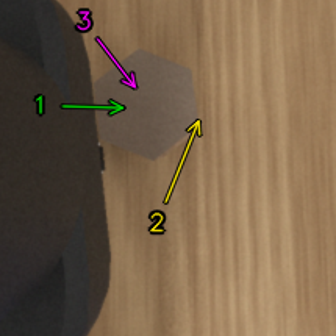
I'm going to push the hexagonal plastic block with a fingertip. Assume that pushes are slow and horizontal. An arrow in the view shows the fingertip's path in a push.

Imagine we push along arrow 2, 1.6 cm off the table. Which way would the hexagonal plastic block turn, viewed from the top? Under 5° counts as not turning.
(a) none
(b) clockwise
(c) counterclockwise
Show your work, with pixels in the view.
The push goes from [165, 202] to [198, 121].
In the view, it goes mostly up.
The center of mass is at [151, 108].
The push's line passes right of the center of mass.
Pushing up, right of the center of mass, turns it counterclockwise.
Answer: c
